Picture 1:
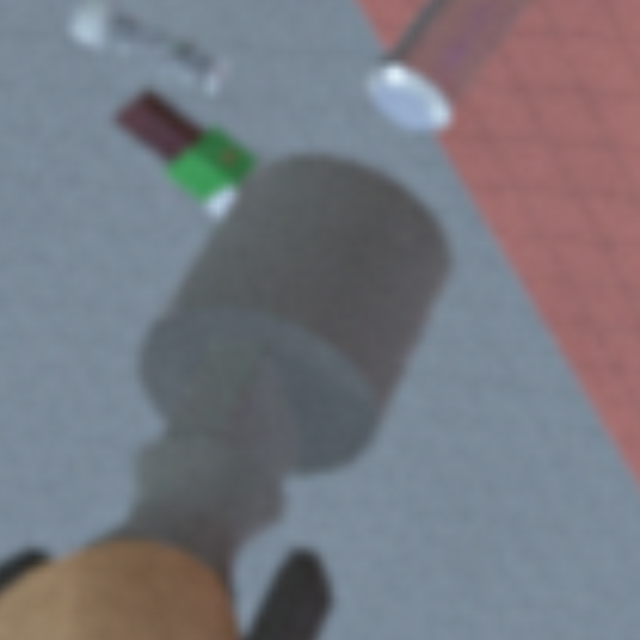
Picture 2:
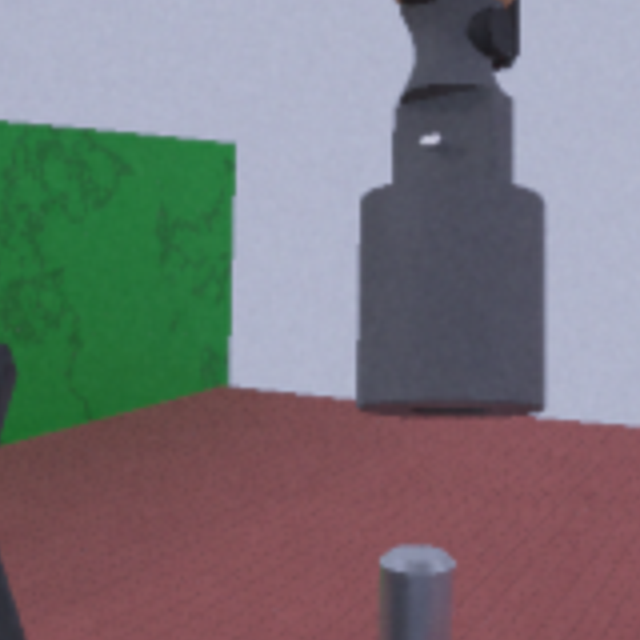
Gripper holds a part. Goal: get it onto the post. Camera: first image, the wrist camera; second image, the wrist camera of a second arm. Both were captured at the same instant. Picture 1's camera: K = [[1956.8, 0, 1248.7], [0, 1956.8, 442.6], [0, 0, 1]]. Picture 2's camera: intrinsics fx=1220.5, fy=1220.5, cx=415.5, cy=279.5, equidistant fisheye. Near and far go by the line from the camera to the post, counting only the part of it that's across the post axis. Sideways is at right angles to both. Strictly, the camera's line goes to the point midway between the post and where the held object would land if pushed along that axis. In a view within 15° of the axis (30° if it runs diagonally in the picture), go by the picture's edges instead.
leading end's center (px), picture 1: [345, 237]
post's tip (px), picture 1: [403, 106]
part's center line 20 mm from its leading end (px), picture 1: [260, 392]
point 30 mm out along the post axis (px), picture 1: [223, 352]
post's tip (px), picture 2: [417, 553]
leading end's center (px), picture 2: [451, 411]
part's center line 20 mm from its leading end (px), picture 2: [452, 205]
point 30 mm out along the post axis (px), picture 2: [430, 242]
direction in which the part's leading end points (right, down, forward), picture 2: [-0.01, 0.98, -0.19]
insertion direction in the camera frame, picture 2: [-0.04, 1.00, 0.07]
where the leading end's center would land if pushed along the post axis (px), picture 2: [444, 554]
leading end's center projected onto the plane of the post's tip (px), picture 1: [423, 127]
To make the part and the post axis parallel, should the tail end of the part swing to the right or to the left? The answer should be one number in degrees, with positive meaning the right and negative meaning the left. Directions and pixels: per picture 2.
2
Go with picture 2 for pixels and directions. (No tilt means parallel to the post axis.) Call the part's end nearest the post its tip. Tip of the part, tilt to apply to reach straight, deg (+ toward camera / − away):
-15°
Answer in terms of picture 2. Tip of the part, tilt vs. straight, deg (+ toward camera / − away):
15°
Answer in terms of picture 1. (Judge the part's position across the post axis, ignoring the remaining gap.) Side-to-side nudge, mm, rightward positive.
-2.3 mm
